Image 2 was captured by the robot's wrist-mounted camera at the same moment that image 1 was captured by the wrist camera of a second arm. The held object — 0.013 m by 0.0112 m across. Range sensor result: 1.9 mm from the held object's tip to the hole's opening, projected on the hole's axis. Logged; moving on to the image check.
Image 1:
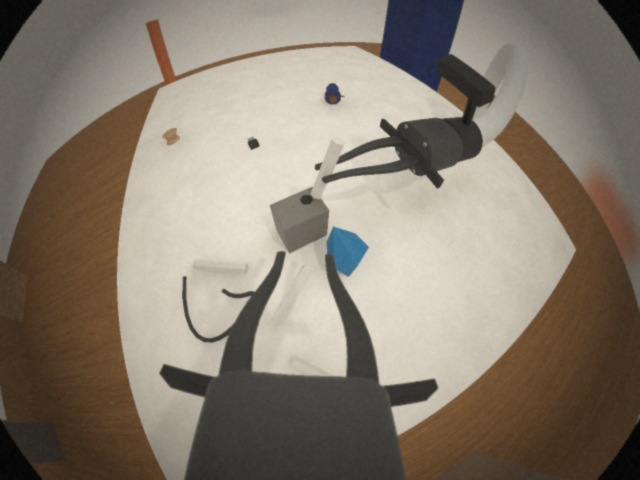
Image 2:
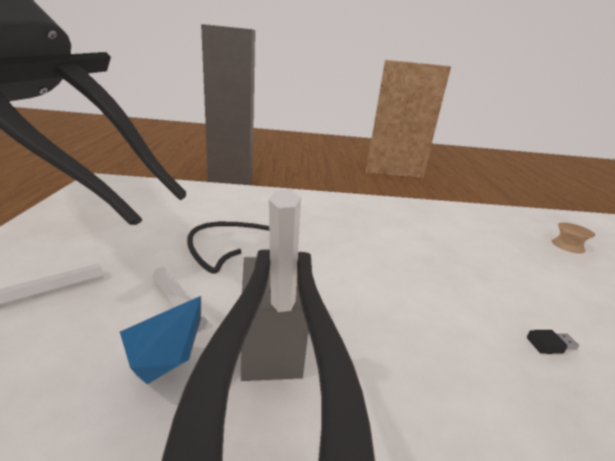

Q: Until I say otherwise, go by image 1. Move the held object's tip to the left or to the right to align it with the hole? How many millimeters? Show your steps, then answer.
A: Bottom at (316, 194), hole at (306, 199)
Gap along the axis ≈ 1.9 mm
Pushed straight in, it lands at (316, 195)
Its miss has a component of 10.0 px to the right
Scale that way ≈ 0.94 px/mm
Offset = 10.0 / 0.94 = 10.6 mm
So: 10.6 mm left
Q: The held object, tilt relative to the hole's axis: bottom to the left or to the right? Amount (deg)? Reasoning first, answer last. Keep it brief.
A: Bottom at (316, 194)
50 mm back along its center line: (331, 158)
If it were straight, that would be at (316, 159)
The difference has a component of 14.6 px to the right
At about 1.1 px/mm, that's 14.6 / 1.1 = 13.3 mm
Its tail end leans asin(13.3 / 50) = 15° that way, so its bottom points to the left
So: 15° left
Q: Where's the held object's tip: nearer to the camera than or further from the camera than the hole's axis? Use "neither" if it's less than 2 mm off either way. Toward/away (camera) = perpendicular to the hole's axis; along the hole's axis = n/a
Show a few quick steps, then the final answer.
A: Image 1: bottom at (316, 194), hole at (306, 199)
Image 2: bottom at (283, 302), hole at (282, 291)
Let g be the gap along the axis, d the offset away from image 1's camera, and s the offset to the right in image 1
s ≈ 10.7 mm
In image 1 it looks 4.8 mm out along the axis: 0.62 g + 0.78 d - 0.03 s = 4.8
In image 2 it looks -5.7 mm out along the axis: 0.79 g - 0.22 d - 0.57 s = -5.7
Solving: g = 1.9 mm, d = 5.0 mm
So: Further
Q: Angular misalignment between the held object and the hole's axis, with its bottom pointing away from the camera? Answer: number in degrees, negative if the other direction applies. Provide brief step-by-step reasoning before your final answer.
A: Bottom at (316, 194)
50 mm back along its center line: (331, 158)
If it were straight, that would be at (316, 159)
The difference has a component of 2.4 px further from the camera
At about 0.72 px/mm, that's 2.4 / 0.72 = 3.3 mm
Its tail end leans asin(3.3 / 50) = 4° that way, so its bottom points nearer to the camera
So: -4
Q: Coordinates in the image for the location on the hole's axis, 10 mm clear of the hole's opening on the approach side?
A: (306, 193)
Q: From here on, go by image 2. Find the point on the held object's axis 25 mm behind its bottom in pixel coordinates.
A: (283, 272)
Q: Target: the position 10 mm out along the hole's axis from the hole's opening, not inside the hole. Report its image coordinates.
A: (283, 276)
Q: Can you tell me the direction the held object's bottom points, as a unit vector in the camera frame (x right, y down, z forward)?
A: [-0.06, 0.72, 0.69]
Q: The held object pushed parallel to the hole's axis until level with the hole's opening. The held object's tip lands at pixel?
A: (283, 305)
